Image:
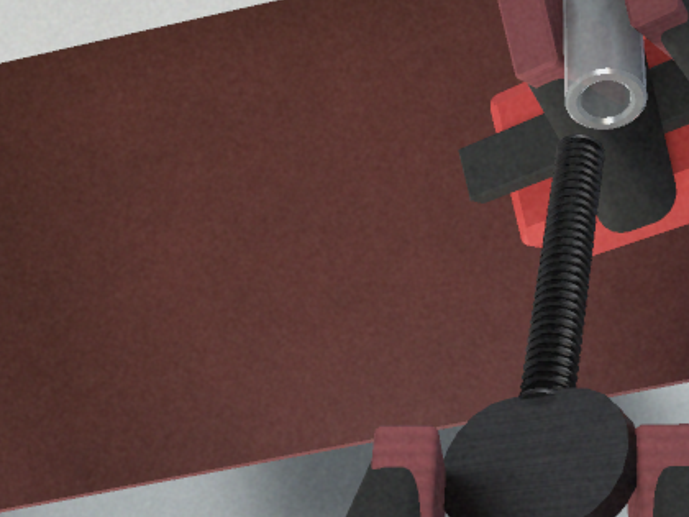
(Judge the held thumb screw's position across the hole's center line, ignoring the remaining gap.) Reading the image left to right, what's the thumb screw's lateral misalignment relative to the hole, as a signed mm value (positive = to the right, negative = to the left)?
-3.2 mm

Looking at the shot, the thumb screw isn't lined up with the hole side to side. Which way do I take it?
Right

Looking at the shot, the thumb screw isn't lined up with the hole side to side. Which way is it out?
Left

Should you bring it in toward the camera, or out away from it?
Out away from it

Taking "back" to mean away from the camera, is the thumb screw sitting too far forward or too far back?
too far forward

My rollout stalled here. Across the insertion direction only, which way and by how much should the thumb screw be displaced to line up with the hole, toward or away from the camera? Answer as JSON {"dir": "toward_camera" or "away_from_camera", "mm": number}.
{"dir": "away_from_camera", "mm": 0.9}

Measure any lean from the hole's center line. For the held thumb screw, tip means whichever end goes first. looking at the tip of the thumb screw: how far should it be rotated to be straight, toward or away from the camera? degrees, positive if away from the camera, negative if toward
-3°

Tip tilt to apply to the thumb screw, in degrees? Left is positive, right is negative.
+7°

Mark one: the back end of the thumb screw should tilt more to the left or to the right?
right

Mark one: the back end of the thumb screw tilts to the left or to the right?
left
